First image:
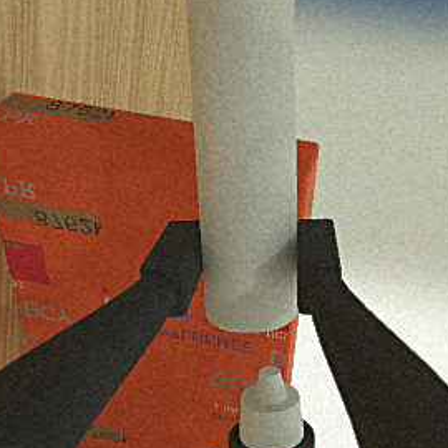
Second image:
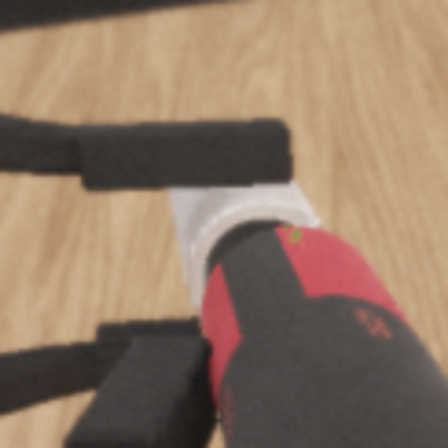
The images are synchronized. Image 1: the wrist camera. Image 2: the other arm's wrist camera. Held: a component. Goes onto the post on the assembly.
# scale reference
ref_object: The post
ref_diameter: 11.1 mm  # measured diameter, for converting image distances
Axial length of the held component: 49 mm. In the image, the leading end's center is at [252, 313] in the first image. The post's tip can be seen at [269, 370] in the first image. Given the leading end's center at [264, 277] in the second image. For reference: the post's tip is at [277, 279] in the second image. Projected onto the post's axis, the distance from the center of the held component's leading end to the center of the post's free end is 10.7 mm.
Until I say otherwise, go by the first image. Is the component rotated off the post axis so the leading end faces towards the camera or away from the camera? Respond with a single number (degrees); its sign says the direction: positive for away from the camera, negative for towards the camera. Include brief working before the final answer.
If it were straight, the component would be seen about 66° from end-on
It's seen about 65° from end-on
Its back end leans 66 - 65 = 1° towards the camera, so its leading end points away from the camera
So: 1
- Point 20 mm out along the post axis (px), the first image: [266, 258]
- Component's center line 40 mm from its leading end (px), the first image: [242, 54]
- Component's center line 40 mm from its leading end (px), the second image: [232, 197]
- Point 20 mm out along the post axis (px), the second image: [257, 231]
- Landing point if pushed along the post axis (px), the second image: [275, 306]
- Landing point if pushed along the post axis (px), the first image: [254, 372]
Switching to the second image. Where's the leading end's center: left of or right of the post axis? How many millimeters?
Left, 1.1 mm
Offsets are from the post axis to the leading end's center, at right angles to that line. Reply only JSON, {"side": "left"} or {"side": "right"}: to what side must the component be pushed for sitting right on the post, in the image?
{"side": "right"}
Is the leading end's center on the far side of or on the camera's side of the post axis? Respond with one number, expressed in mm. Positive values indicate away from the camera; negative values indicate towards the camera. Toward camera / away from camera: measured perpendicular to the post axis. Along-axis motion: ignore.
2.2
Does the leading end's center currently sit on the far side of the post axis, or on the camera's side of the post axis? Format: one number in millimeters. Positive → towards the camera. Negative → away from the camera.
-2.2
